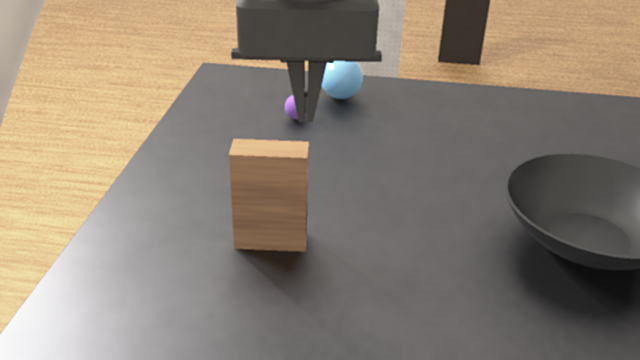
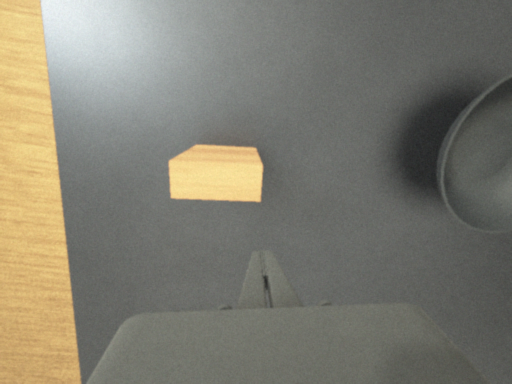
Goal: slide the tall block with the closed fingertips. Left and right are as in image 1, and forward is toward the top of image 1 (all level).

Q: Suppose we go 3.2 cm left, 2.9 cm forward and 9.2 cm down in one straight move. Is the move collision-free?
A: No.
